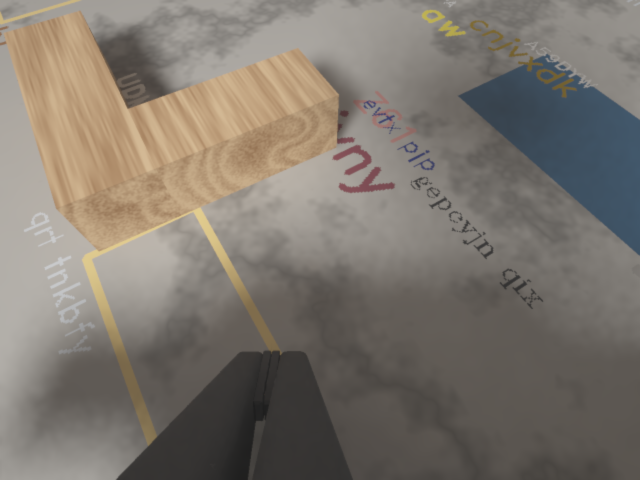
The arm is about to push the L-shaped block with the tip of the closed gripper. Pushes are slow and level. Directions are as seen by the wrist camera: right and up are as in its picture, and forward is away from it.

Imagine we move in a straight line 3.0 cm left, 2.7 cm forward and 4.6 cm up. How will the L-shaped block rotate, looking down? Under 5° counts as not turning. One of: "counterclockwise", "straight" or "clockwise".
straight

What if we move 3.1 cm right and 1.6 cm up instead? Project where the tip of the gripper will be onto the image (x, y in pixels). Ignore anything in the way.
[426, 280]

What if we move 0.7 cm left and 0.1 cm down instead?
[237, 362]

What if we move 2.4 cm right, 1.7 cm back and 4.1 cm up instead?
[410, 134]

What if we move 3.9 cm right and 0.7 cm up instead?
[462, 325]

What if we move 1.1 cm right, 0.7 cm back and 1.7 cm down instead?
[325, 461]
